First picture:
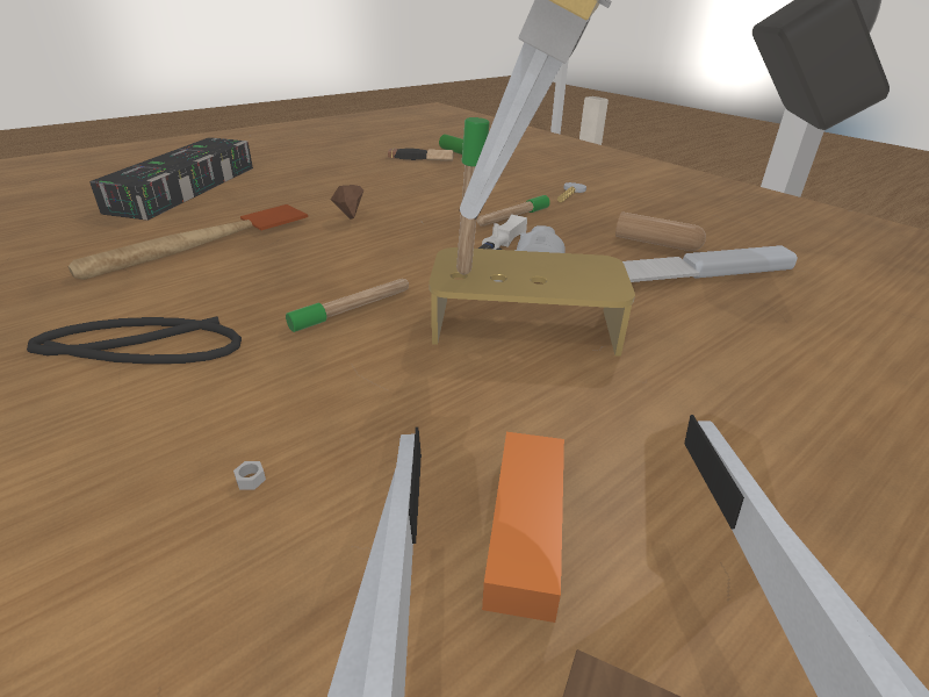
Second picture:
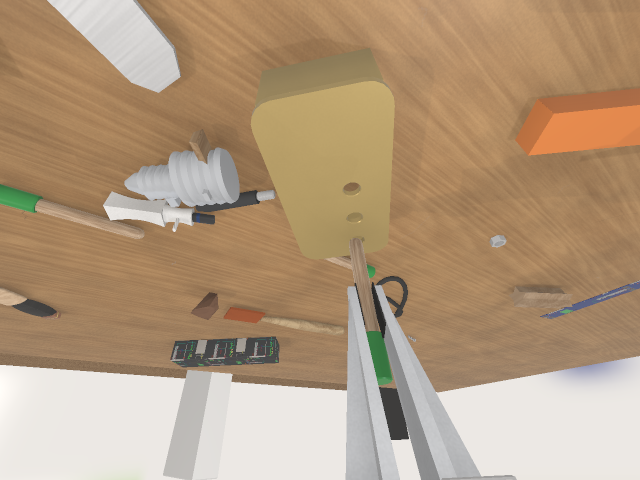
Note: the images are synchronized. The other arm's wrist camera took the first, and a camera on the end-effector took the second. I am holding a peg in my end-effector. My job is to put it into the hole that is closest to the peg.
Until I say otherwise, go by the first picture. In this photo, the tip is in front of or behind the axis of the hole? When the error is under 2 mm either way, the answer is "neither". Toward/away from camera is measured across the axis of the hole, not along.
neither
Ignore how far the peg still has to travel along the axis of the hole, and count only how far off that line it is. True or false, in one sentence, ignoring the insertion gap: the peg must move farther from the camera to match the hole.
False, it must not move farther from the camera.
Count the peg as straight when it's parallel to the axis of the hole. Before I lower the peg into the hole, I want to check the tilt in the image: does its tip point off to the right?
No
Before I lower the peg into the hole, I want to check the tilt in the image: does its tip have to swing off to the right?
Yes
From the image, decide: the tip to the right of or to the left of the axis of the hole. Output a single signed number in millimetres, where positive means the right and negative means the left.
2.4
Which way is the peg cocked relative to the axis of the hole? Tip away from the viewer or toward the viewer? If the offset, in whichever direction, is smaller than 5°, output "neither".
neither
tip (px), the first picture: (463, 273)
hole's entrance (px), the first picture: (458, 275)
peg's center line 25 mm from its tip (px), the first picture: (467, 227)
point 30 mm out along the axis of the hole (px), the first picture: (459, 219)
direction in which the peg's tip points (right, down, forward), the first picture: [-0.08, 0.83, 0.55]
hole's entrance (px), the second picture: (357, 240)
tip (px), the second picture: (354, 239)
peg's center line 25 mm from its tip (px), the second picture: (361, 275)
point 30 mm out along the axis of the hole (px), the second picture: (364, 286)
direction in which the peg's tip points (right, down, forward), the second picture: [-0.04, -0.75, 0.66]
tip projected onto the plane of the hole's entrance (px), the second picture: (354, 238)
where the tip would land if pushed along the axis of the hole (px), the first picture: (463, 274)
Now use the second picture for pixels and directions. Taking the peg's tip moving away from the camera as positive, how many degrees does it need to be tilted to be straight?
-3°
